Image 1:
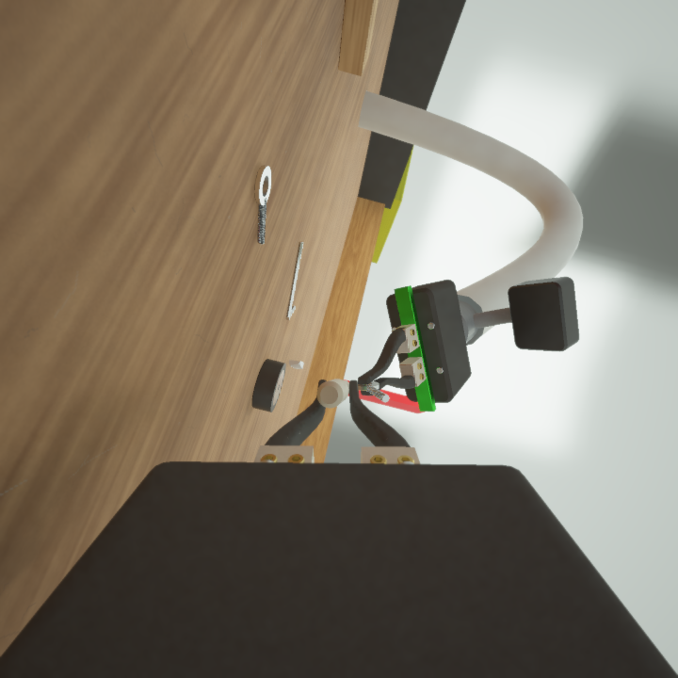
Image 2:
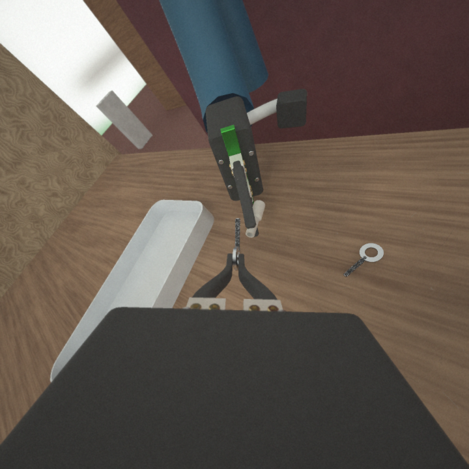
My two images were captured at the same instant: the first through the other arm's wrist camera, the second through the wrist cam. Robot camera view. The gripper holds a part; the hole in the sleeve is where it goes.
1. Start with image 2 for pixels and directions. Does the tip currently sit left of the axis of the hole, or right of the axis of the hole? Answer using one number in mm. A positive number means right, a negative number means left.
-12.7
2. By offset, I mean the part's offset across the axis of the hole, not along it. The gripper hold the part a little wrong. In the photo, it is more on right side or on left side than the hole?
Left side
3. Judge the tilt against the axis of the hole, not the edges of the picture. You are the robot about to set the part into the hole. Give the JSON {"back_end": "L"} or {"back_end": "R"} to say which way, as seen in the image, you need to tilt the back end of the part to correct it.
{"back_end": "L"}
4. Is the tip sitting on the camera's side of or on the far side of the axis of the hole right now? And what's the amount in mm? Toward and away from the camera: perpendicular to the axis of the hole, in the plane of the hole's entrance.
Camera's side, 17.2 mm
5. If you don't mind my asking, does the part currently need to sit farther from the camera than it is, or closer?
farther
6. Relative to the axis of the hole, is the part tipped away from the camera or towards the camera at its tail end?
Away
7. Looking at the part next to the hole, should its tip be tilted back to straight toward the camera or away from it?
Its tip should be tilted back away from the camera.
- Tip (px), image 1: [385, 398]
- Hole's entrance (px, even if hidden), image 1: [343, 387]
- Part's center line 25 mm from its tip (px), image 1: [367, 386]
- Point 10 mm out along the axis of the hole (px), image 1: [346, 386]
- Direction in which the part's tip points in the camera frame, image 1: [0.29, 0.09, -0.95]
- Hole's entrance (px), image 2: [250, 234]
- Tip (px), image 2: [237, 218]
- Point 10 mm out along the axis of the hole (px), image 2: [246, 244]
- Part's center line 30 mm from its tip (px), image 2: [237, 259]
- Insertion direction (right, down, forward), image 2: [0.28, -0.75, 0.60]
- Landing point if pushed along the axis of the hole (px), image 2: [239, 215]
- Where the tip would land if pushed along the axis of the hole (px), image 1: [385, 399]
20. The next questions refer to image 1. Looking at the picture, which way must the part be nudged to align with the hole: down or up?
Up
